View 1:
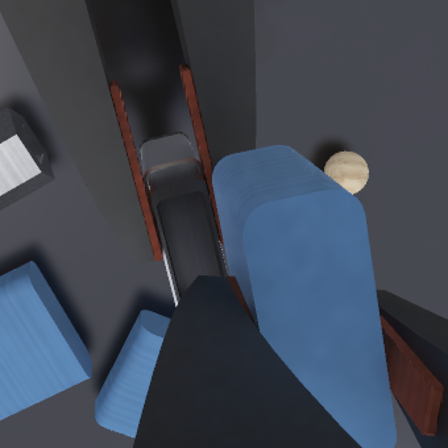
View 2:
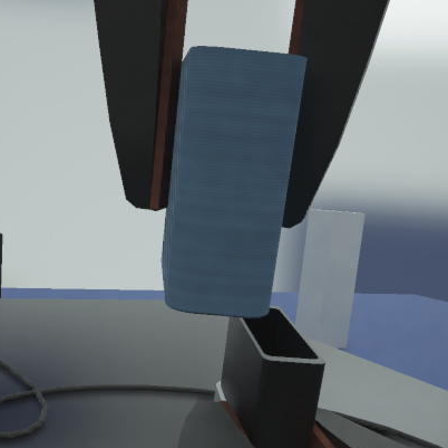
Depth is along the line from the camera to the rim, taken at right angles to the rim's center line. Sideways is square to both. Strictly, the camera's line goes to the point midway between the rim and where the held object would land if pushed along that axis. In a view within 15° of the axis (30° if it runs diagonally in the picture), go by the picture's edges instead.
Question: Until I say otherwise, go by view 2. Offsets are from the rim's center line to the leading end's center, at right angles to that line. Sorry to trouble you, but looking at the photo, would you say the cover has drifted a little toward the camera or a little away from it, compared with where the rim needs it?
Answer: toward

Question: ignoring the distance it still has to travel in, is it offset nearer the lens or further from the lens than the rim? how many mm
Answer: nearer the lens, 4.1 mm

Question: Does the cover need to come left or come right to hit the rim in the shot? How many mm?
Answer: Right, 11.6 mm

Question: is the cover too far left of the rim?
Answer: yes

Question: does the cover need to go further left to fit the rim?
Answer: no
